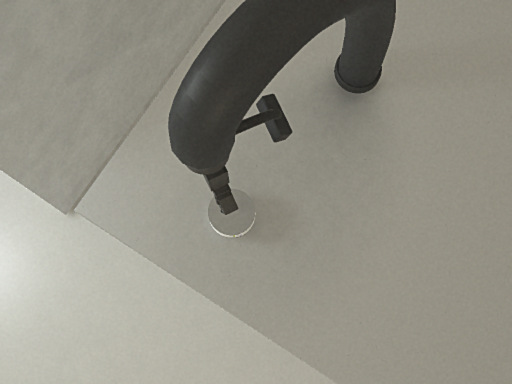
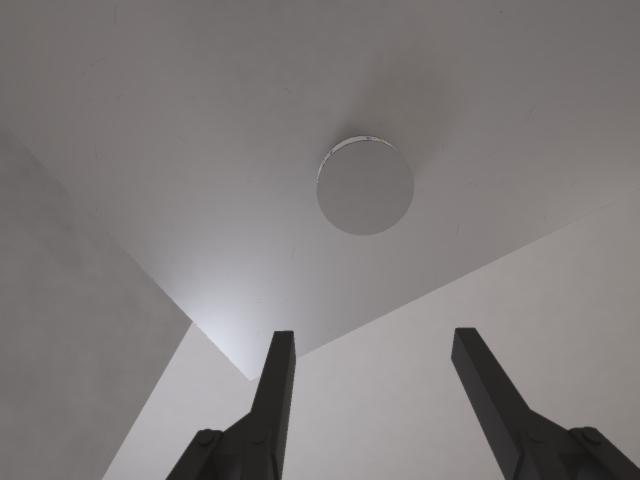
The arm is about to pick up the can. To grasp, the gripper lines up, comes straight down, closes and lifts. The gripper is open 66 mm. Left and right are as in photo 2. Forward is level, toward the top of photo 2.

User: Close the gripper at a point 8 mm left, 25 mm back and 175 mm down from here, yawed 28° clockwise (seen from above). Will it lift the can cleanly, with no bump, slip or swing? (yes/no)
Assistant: no
